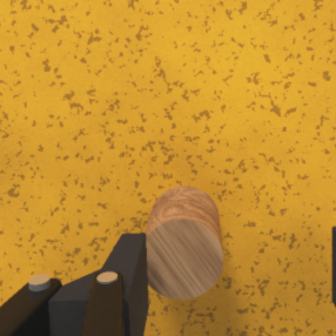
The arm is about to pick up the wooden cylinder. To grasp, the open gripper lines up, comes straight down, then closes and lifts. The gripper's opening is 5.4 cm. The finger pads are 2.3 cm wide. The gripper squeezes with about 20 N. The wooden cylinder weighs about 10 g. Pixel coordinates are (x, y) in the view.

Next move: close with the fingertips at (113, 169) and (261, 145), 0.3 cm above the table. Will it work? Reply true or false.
false
